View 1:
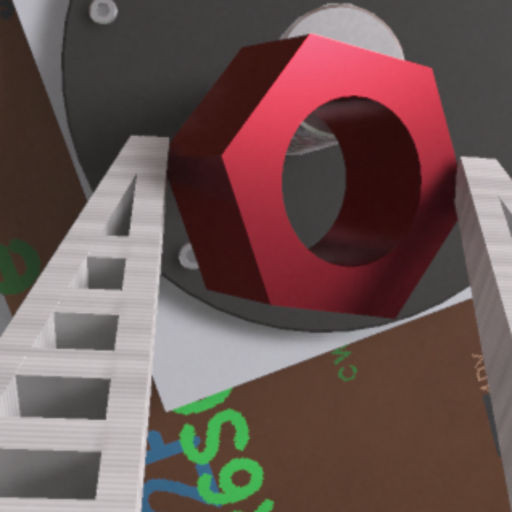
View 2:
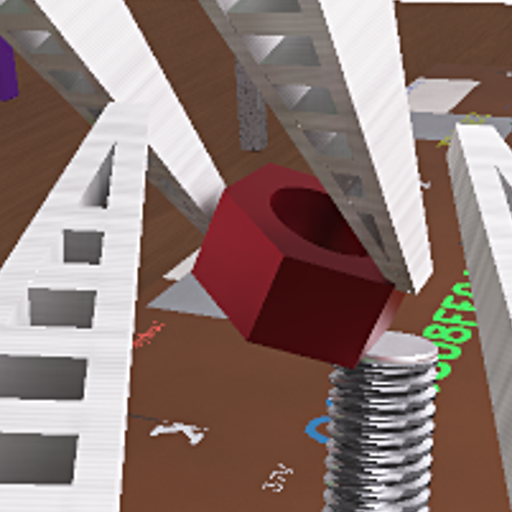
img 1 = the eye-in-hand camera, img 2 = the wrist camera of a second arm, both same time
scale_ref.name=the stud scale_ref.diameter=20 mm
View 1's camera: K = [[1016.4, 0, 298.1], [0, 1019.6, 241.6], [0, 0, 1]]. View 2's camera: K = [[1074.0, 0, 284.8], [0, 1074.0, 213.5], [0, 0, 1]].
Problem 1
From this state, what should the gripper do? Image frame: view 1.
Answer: Tilt the grasped nut's tail end 26° left, pivoting on its leading end. Move the grasped nut 0.0091 m right and 0.0156 m toward the top of the picture. Then slide it straight on.
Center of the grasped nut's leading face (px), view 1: [282, 179]
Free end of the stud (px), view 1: [340, 71]
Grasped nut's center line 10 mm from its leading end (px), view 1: [323, 180]
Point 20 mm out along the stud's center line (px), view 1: [364, 53]
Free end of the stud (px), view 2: [385, 343]
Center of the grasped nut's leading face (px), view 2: [291, 301]
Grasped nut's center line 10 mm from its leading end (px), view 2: [312, 254]
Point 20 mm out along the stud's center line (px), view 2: [391, 233]
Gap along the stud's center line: 0.0081 m
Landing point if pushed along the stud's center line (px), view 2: [289, 347]
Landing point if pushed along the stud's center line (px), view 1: [277, 179]
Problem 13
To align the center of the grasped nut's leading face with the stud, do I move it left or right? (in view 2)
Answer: Right
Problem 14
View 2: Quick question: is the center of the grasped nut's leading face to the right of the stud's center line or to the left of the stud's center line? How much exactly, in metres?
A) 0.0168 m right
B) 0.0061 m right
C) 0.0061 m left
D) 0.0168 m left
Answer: D
